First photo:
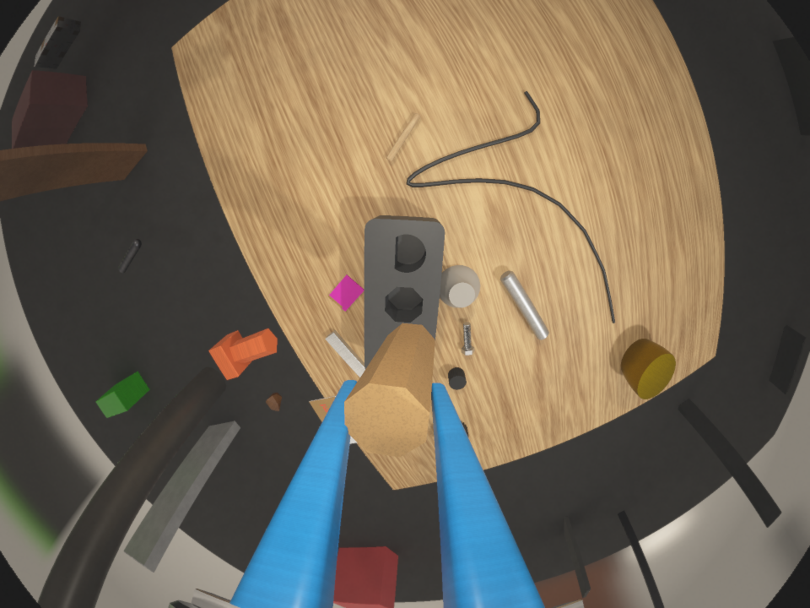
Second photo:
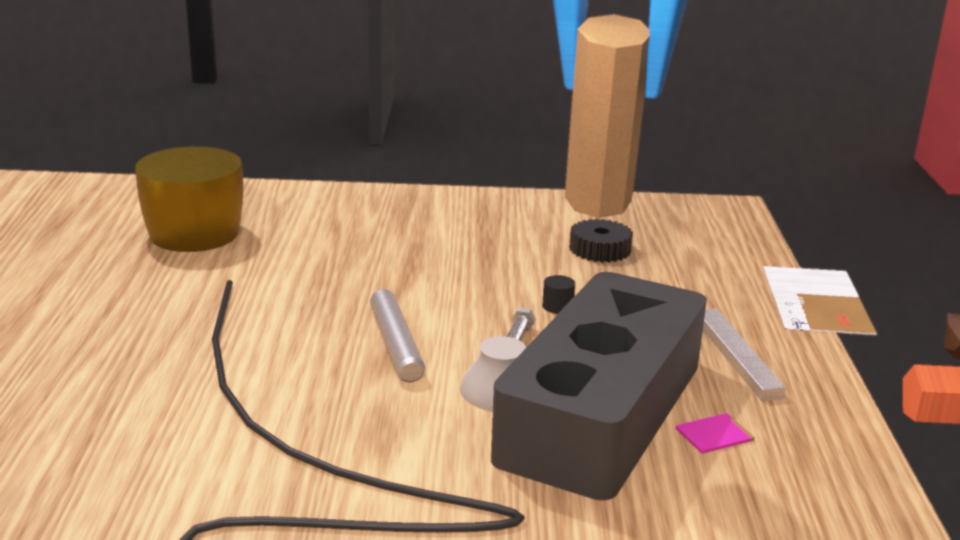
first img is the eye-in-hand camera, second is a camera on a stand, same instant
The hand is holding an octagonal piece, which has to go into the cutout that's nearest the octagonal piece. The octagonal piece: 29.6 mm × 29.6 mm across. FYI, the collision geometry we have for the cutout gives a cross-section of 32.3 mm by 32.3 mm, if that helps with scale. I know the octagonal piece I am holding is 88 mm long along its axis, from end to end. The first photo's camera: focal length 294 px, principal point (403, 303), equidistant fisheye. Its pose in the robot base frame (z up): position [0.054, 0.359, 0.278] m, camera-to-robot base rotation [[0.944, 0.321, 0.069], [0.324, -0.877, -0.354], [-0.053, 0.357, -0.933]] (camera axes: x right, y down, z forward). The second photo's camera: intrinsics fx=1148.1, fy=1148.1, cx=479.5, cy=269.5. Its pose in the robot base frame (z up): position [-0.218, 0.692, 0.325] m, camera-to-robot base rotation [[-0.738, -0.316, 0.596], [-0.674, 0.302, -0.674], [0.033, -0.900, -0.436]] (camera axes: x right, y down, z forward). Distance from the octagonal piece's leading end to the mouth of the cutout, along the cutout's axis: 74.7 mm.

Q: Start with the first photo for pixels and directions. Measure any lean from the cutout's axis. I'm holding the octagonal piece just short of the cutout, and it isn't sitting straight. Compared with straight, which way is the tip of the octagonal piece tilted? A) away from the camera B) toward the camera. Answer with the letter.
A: A
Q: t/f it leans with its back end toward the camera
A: true
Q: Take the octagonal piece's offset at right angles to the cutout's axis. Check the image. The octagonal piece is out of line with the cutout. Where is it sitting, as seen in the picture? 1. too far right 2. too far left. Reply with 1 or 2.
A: 1
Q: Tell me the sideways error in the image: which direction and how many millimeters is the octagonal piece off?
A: Right, 8.1 mm
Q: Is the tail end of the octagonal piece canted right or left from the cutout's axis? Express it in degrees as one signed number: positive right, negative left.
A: -5
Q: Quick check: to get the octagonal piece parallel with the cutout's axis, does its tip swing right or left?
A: left
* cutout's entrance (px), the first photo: (403, 305)
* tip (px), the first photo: (410, 346)
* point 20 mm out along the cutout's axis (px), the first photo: (402, 314)
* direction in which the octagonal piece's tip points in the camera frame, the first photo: [0.12, -0.16, 0.98]
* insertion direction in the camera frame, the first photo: [0.05, -0.36, 0.93]
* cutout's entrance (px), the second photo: (603, 337)
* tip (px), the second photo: (598, 199)
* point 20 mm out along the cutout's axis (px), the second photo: (606, 302)
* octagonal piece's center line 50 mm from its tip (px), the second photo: (607, 107)
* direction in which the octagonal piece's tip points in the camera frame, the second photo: [-0.02, 0.79, 0.61]
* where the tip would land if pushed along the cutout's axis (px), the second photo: (586, 335)
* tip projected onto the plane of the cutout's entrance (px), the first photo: (413, 304)
